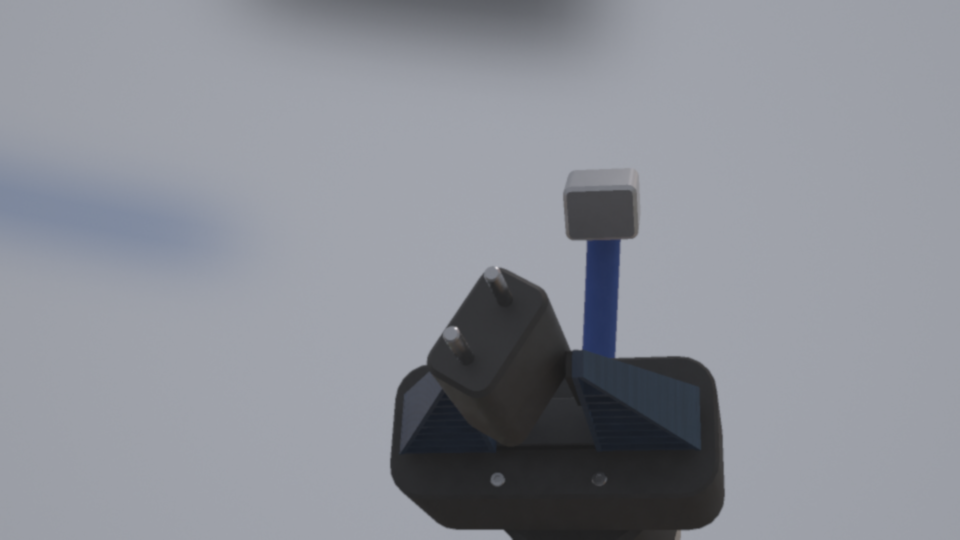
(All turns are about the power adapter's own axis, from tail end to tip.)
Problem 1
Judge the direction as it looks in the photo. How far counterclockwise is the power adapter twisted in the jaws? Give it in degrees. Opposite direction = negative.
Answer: -31
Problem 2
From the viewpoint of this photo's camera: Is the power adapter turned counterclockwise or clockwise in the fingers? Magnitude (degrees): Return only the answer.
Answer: 31° clockwise
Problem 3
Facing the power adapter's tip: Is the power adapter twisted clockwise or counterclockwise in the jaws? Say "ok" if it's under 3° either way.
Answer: Clockwise
